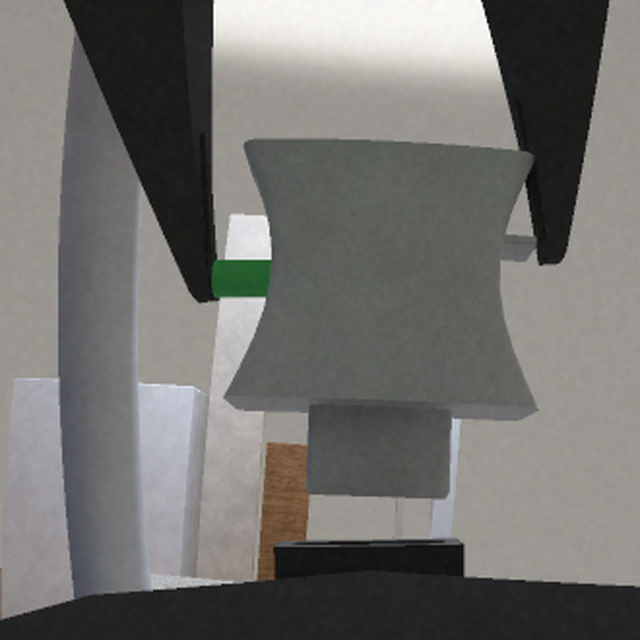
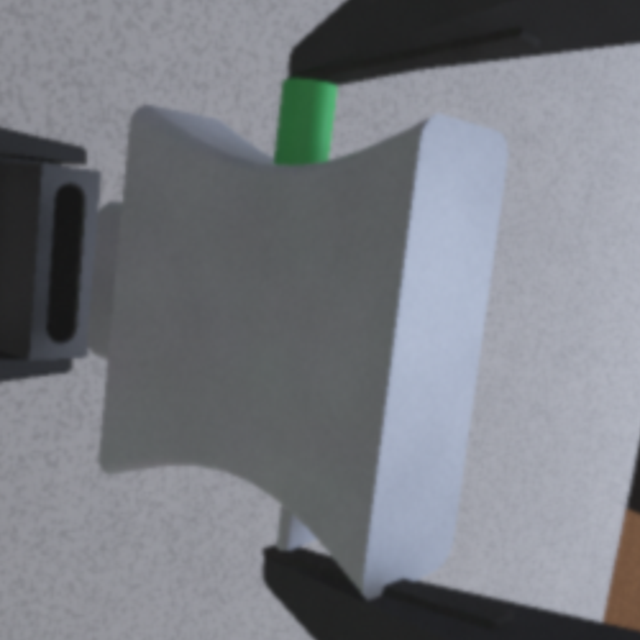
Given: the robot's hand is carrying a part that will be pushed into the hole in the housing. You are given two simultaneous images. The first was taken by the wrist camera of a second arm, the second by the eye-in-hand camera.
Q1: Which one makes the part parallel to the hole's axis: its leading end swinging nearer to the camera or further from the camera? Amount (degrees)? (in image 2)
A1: further, 4 deg
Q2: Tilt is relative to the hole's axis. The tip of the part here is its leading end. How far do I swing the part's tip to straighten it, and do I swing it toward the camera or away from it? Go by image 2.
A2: 4°, away from the camera
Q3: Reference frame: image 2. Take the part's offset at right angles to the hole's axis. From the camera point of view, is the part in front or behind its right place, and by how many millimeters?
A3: Behind, 2.3 mm
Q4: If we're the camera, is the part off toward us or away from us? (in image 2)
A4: away from us
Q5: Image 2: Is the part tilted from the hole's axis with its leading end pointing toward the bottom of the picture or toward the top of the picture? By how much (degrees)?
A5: up, 2 deg
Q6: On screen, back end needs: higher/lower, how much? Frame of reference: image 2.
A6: Higher, 2°
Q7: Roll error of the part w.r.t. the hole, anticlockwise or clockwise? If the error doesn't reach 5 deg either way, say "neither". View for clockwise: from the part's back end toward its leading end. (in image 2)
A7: neither
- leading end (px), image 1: (377, 496)
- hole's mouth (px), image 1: (369, 542)
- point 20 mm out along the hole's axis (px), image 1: (367, 427)
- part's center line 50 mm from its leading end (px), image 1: (386, 228)
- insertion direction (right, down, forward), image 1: [0.01, 1.00, 0.05]
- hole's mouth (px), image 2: (66, 263)
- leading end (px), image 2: (103, 278)
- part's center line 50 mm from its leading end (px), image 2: (345, 337)
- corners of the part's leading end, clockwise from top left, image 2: (98, 204), (120, 206), (107, 349), (85, 350)
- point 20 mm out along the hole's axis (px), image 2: (136, 275)
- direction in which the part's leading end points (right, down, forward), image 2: [-0.76, -0.16, 0.62]
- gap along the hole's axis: 7.9 mm
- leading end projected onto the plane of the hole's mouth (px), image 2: (76, 273)
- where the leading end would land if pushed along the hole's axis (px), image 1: (378, 541)
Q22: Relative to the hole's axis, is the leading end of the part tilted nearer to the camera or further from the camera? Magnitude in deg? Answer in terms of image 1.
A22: nearer, 3 deg
